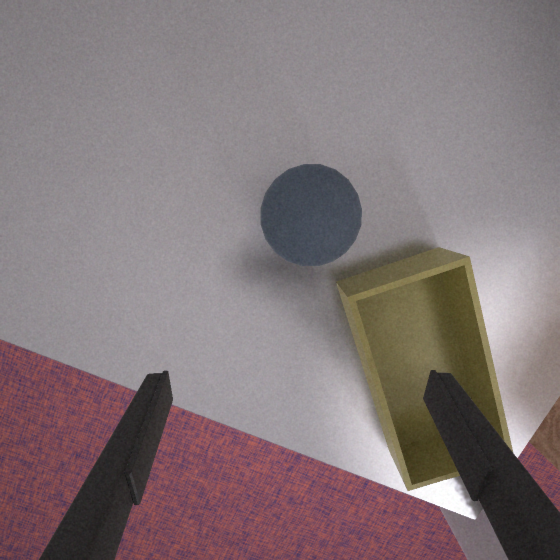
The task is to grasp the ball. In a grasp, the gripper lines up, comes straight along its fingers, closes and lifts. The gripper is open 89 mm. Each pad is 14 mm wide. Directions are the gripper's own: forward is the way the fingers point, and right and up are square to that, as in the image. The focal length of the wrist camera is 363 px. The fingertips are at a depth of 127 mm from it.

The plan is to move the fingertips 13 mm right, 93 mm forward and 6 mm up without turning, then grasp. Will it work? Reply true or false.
false

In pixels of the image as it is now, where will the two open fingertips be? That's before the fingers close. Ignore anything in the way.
(233, 257) and (389, 258)

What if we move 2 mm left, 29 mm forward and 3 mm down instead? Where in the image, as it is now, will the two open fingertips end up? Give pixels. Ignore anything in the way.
(183, 340) and (394, 340)

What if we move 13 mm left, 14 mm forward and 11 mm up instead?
(141, 335) and (384, 335)
